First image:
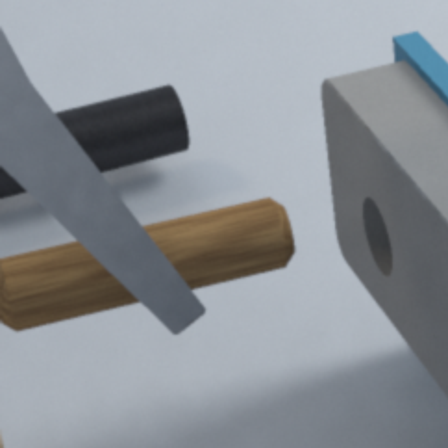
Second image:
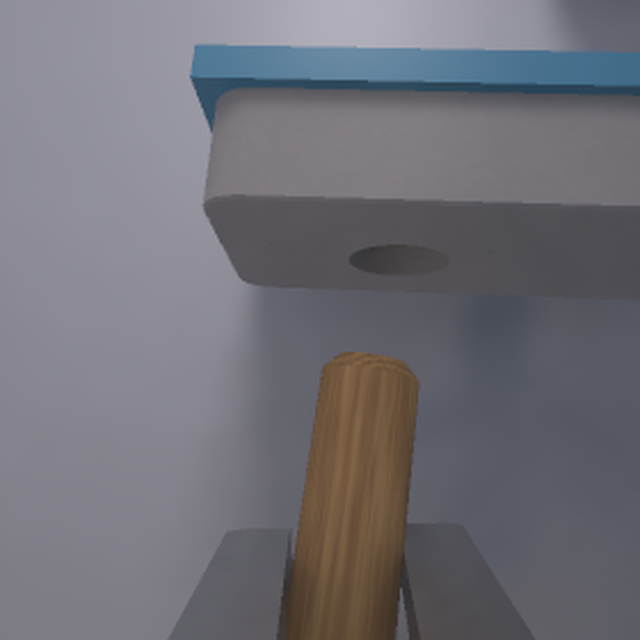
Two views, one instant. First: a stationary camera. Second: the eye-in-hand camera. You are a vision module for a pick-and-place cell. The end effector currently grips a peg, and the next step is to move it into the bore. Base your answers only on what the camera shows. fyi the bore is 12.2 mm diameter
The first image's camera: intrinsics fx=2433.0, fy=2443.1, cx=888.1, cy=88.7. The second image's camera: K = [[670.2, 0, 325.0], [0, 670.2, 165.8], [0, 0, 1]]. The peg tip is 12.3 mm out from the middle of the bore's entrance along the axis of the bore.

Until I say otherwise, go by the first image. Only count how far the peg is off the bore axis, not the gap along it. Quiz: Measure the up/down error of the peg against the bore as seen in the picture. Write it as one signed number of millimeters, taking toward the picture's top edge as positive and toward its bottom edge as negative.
+4 mm
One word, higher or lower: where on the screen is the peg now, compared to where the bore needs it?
higher
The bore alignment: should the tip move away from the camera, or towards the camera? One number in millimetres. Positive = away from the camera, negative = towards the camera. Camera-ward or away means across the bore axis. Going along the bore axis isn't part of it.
-1
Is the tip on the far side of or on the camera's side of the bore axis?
far side
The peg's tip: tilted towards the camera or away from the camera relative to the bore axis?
towards
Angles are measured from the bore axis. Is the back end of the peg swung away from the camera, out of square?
Yes
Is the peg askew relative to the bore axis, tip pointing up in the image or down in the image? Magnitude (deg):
down, 2°
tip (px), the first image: (288, 229)
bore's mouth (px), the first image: (377, 236)
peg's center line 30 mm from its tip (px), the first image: (79, 278)
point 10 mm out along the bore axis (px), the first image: (312, 254)
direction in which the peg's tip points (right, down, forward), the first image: [0.91, -0.21, 0.36]
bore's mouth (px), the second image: (398, 261)
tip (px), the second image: (372, 359)
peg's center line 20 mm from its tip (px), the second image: (347, 567)
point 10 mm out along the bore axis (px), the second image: (398, 344)
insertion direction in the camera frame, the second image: [0.05, -0.90, 0.43]
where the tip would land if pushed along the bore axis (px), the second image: (374, 251)
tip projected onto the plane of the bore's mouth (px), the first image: (368, 208)
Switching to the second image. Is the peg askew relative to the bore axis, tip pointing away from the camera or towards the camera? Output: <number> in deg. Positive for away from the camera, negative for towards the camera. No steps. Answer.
-1
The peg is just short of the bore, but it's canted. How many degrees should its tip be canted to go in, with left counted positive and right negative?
+6°
